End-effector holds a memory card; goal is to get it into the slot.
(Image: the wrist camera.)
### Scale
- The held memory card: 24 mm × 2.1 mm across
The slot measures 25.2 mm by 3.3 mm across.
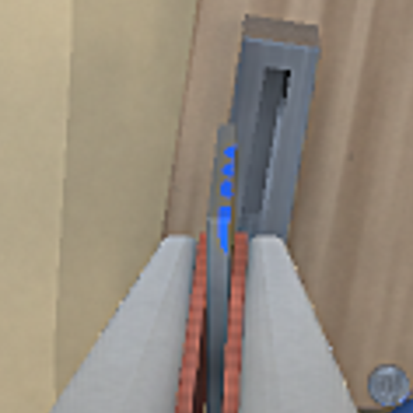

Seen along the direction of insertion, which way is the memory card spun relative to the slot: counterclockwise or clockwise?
It's spun counterclockwise.
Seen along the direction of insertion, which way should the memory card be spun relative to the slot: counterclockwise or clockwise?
It should be spun clockwise.
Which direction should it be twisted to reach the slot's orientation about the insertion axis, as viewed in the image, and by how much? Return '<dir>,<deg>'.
clockwise,9
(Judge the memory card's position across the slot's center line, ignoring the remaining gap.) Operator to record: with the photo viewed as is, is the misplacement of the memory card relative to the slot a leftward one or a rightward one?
Leftward
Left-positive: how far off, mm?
3.9 mm
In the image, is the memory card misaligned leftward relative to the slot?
Yes
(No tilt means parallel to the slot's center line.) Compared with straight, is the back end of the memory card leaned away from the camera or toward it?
Toward the camera
